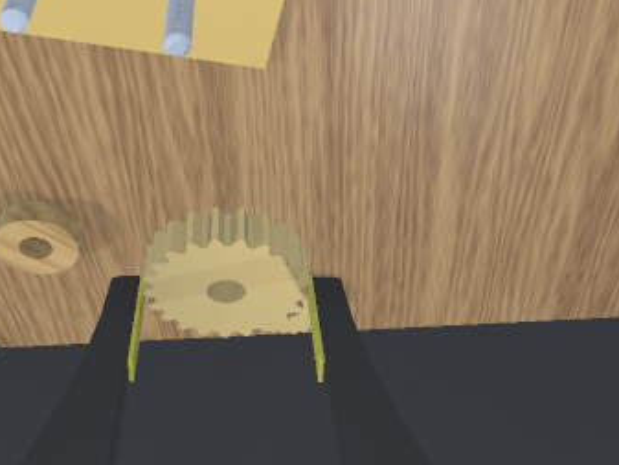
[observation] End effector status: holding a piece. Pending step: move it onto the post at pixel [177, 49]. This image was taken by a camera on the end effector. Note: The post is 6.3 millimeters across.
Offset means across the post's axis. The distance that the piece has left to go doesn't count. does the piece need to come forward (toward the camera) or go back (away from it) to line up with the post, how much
forward, 21 mm
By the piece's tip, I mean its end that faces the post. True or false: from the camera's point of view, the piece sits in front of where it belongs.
False
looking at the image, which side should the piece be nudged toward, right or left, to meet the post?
left
